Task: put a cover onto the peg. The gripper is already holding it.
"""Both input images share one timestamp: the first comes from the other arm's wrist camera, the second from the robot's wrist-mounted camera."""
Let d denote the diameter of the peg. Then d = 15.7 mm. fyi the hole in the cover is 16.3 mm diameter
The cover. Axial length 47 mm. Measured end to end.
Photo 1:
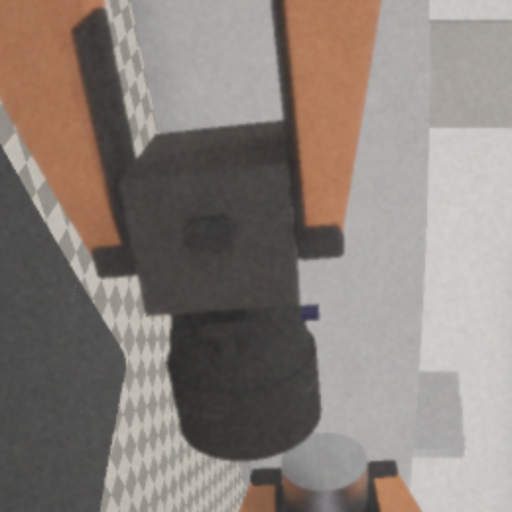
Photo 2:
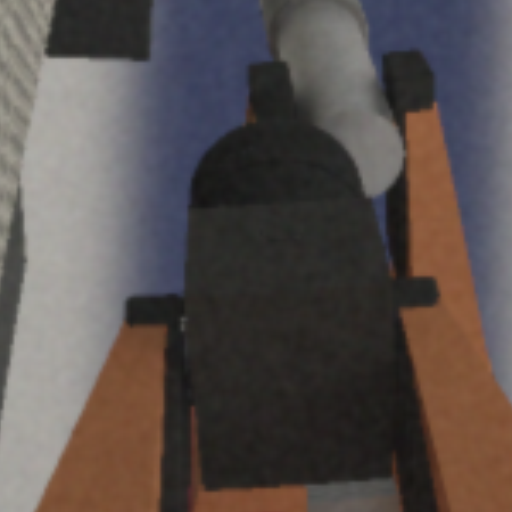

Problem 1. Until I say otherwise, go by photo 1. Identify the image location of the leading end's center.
(250, 416)
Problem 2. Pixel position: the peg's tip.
(324, 460)
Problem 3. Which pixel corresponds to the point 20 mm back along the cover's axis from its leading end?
(235, 314)
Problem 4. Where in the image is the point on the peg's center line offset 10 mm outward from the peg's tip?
(322, 417)
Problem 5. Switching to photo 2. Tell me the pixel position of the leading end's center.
(276, 196)
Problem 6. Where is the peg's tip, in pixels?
(352, 157)
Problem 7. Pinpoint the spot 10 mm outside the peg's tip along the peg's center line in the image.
(361, 188)
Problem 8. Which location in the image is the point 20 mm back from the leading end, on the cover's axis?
(282, 267)
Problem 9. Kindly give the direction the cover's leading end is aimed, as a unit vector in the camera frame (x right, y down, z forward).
[0.01, -0.27, 0.96]
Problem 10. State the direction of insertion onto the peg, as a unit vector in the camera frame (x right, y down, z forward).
[-0.01, -0.30, 0.96]
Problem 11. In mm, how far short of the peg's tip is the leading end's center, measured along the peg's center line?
11 mm
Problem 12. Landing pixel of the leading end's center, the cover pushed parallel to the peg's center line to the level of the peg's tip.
(271, 162)
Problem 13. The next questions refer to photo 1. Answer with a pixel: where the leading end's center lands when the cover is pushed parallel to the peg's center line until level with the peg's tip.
(256, 463)
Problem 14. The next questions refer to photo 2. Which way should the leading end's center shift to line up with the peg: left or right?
right
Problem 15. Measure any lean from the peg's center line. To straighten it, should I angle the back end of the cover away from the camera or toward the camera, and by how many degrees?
Away from the camera, 2 degrees
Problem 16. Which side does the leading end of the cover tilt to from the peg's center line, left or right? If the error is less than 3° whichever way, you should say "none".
none
